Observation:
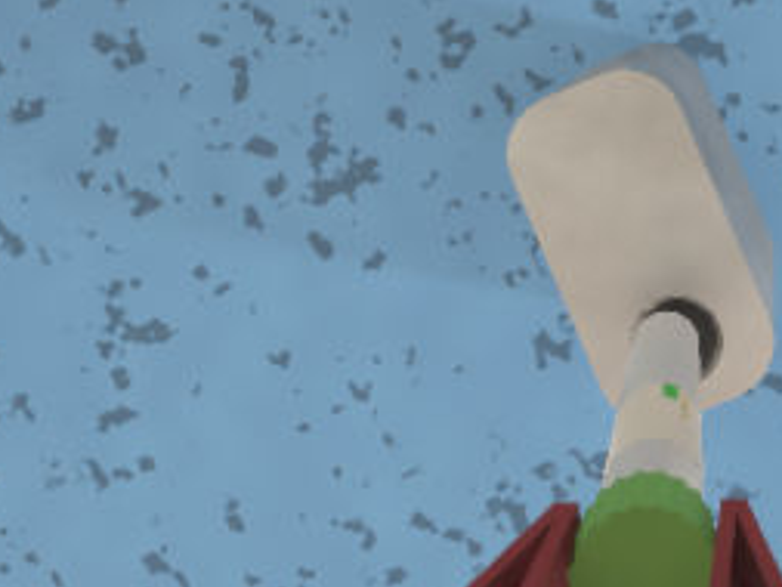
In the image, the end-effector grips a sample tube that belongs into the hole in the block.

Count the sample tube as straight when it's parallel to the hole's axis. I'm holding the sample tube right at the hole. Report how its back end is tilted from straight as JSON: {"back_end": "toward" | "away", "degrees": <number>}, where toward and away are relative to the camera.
{"back_end": "toward", "degrees": 6}

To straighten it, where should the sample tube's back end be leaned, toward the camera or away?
It should be leaned away from the camera.

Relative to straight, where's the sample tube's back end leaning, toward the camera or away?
It's leaning toward the camera.

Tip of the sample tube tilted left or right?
Left

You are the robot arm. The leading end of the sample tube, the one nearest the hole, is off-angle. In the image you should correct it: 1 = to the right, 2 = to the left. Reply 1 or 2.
1

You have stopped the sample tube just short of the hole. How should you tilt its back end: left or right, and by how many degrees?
Left, 3°

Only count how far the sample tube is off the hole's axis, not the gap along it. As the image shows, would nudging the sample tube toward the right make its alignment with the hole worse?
No

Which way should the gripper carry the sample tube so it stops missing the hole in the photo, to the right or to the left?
It should carry it to the right.

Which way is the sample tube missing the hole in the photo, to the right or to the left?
It's missing it to the left.
